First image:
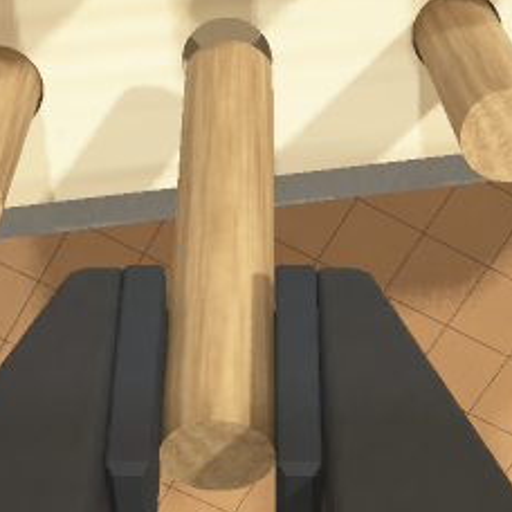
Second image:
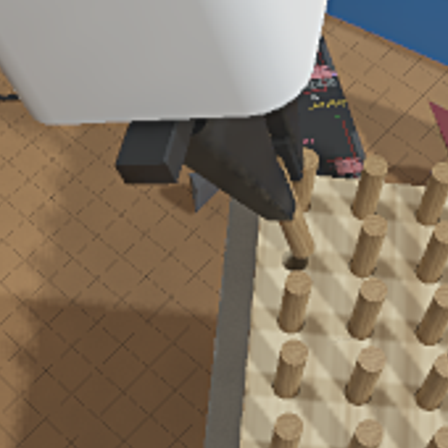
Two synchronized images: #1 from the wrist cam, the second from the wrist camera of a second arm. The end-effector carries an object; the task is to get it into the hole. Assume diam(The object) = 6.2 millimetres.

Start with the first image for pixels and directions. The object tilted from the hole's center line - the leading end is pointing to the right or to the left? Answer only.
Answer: Right
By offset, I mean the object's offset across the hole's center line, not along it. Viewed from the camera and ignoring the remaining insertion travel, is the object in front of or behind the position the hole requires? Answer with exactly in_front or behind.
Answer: in_front
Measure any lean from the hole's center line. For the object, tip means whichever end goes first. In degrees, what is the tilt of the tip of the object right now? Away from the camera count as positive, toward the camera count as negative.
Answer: -19°
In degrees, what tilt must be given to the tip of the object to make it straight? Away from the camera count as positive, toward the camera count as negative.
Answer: +19°
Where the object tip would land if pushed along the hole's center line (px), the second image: (300, 261)
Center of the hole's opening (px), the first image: (227, 61)
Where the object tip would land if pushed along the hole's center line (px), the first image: (228, 43)
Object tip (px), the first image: (229, 75)
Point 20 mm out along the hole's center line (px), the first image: (230, 163)
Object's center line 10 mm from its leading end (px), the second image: (293, 224)
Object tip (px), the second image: (302, 247)
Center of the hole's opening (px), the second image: (294, 260)
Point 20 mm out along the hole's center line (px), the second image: (302, 220)
